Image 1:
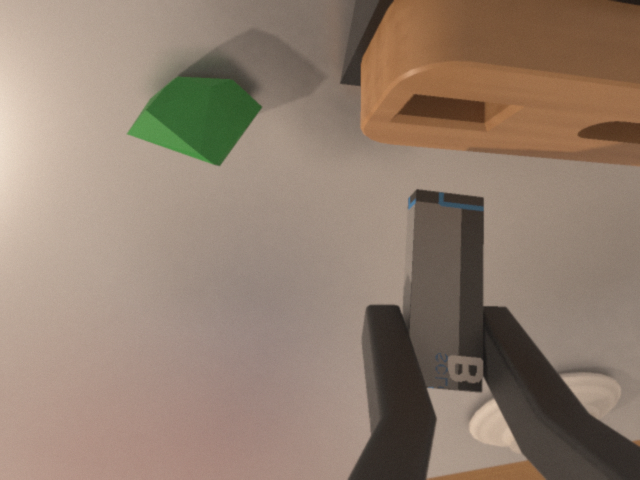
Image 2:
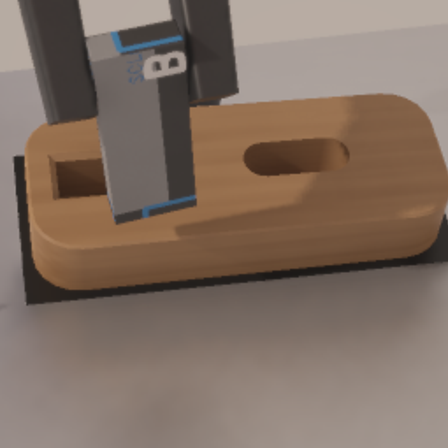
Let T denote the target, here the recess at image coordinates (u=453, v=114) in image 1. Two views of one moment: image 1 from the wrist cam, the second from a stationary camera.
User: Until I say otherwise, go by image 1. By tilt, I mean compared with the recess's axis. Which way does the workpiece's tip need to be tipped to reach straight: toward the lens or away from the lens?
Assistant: Toward the lens, by 6.3°.

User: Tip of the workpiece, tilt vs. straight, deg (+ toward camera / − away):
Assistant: -6.3°

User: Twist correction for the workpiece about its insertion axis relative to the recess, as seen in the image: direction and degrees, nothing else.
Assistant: clockwise 6.3°

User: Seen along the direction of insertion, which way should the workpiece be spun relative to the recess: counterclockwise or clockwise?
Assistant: It should be spun clockwise.

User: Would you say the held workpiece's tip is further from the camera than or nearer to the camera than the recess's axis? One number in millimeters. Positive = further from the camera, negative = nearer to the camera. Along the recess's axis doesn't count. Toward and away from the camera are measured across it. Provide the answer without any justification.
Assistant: 20

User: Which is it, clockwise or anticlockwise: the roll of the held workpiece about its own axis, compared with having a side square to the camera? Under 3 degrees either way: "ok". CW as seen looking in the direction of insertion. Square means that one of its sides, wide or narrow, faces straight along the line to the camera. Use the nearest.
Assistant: clockwise

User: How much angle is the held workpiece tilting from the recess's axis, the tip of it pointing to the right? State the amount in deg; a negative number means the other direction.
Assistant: 2.7

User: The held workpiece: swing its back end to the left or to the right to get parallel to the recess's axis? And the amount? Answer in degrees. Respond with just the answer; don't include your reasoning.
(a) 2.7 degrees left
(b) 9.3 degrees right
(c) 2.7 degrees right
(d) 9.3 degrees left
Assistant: c
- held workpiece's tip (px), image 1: (445, 197)
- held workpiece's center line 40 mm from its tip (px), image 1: (440, 365)
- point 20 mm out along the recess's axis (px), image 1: (456, 211)
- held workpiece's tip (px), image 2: (152, 204)
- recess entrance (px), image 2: (104, 172)
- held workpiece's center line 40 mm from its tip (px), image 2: (136, 58)
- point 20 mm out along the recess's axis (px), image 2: (104, 111)
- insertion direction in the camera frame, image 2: [-0.13, 0.64, 0.76]
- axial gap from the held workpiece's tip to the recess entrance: 12 mm
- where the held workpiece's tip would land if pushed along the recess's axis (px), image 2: (151, 239)
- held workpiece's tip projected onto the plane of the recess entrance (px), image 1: (444, 149)

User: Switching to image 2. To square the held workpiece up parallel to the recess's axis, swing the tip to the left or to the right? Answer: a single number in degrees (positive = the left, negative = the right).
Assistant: 5.9

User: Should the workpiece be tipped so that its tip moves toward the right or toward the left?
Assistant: Its tip should move toward the left.
